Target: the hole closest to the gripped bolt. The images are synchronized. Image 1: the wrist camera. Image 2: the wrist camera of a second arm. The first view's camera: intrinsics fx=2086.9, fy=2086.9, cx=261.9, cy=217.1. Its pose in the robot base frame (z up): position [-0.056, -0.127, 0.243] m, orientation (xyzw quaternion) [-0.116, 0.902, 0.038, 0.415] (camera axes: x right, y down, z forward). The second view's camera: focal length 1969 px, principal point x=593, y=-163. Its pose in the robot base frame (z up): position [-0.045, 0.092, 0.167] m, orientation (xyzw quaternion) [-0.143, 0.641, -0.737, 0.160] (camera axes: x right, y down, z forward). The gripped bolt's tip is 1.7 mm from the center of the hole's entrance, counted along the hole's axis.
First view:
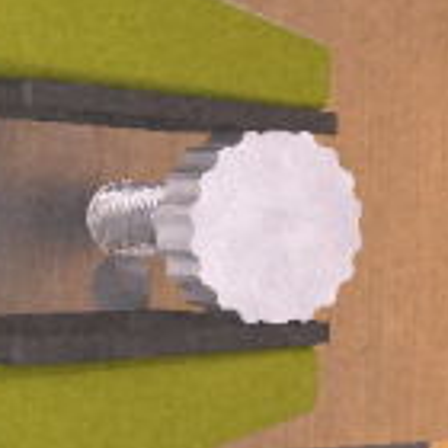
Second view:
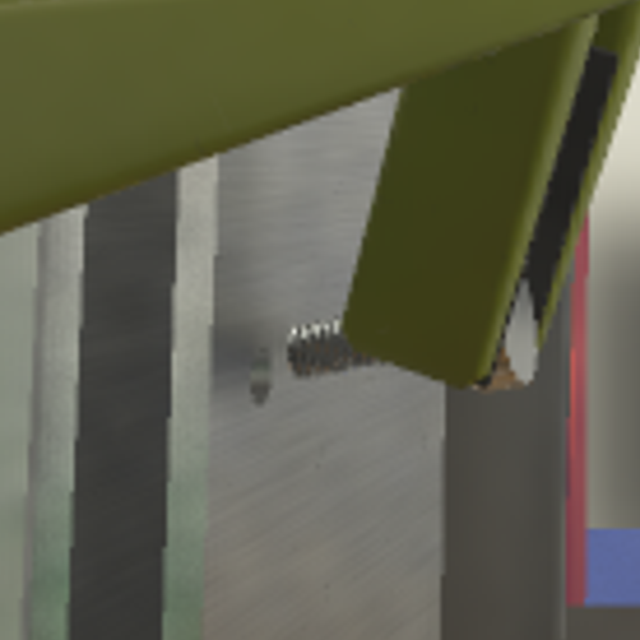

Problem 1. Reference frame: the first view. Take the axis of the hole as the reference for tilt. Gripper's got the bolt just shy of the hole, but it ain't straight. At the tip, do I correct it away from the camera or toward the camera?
Toward
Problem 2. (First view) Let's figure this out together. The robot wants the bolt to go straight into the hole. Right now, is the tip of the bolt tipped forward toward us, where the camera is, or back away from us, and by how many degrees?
Back away from us, 10 degrees.
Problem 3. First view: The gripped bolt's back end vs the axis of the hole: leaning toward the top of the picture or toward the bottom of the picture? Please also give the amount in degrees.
Down, 1 degree
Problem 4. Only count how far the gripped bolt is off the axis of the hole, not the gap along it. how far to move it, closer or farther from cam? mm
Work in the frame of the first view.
farther, 2.0 mm
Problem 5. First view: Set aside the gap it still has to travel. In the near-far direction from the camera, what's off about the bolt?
It's too near the camera.
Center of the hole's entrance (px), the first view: x=121, y=289
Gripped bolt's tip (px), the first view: x=118, y=217
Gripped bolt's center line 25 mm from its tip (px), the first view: x=274, y=226
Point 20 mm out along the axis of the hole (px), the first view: x=280, y=299
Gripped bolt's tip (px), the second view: x=296, y=352
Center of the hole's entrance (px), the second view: x=261, y=376
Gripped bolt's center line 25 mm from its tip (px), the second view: x=512, y=317
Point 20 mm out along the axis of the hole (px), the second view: x=441, y=383
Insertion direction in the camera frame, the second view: [-0.98, 0.02, 0.20]
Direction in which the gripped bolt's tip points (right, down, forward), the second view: [-0.96, 0.20, 0.19]
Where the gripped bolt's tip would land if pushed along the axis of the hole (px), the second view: x=281, y=352
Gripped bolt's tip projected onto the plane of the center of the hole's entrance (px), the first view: x=105, y=217
